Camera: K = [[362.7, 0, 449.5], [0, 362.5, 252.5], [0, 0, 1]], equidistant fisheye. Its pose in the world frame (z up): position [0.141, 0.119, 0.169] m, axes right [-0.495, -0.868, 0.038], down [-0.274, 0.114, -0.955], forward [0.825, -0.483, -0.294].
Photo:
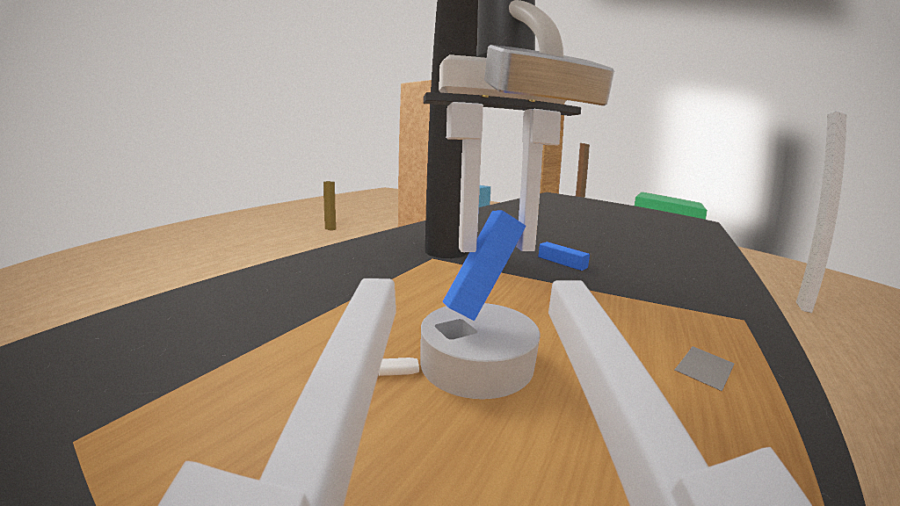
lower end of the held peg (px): [458, 311]
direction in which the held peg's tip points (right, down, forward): [-0.48, 0.87, -0.04]

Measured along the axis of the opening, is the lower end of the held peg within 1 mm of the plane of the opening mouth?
no
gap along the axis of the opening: 1.56 cm
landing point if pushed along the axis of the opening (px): [457, 329]
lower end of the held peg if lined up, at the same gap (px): [456, 310]

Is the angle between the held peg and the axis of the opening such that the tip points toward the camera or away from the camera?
toward

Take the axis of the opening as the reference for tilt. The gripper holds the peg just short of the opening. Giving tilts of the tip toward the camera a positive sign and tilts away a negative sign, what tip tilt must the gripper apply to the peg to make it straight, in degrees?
-20.2°

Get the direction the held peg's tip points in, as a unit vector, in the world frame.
[-0.03, 0.54, -0.84]

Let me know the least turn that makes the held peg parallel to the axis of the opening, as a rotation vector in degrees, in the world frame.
[-32, -2, 0]

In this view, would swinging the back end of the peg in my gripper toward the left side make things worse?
No

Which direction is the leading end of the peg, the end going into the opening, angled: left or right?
left

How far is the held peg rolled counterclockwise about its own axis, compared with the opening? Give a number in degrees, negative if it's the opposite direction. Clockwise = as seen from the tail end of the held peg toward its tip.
-20.4

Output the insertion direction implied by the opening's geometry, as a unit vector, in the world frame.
[0.00, 0.00, -1.00]
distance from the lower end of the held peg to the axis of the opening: 0.12 cm
